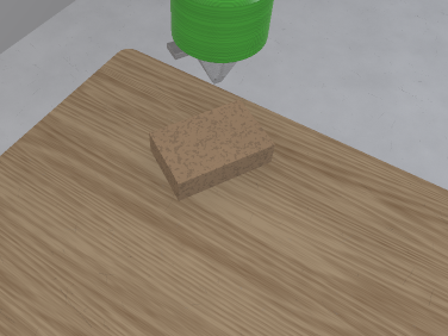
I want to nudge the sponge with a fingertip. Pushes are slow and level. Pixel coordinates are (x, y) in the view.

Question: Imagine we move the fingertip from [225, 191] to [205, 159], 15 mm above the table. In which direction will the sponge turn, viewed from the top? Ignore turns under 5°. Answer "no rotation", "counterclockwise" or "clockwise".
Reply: clockwise
